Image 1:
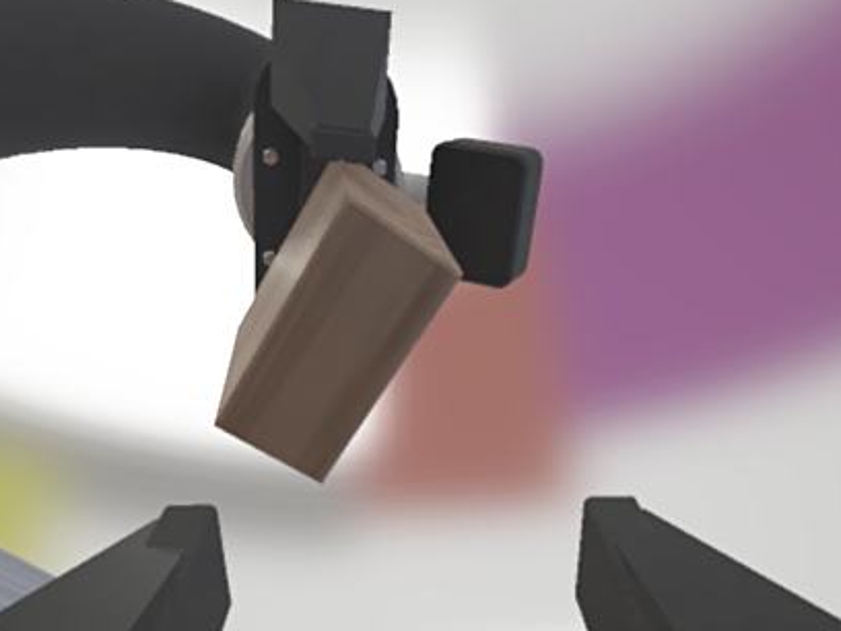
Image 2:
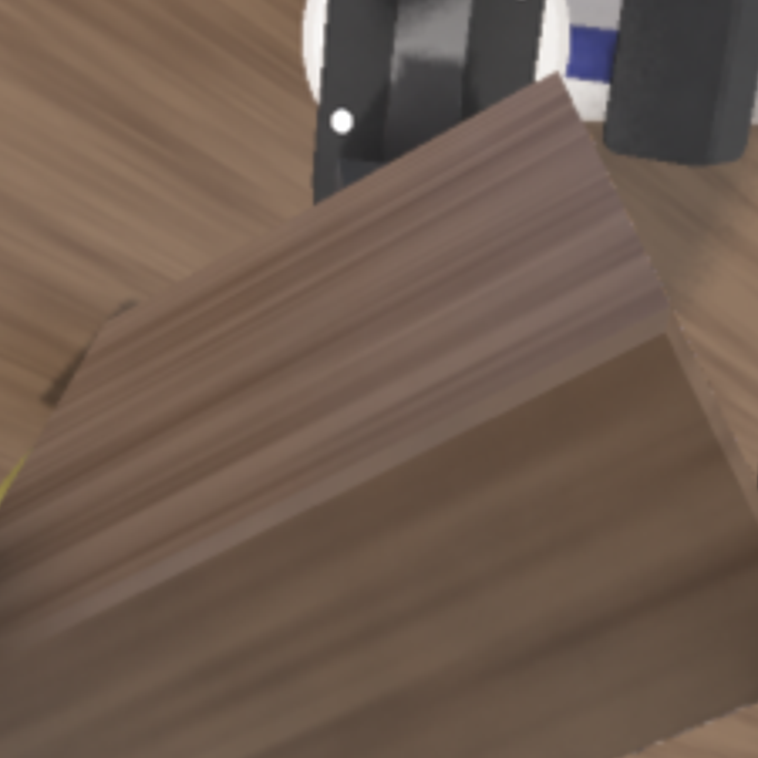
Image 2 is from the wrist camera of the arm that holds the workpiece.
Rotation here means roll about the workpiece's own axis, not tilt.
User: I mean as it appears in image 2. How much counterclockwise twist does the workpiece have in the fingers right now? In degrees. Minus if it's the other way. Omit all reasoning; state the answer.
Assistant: 28

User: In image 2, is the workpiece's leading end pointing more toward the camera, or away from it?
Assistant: Away

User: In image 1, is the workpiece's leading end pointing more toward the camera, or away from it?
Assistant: Toward
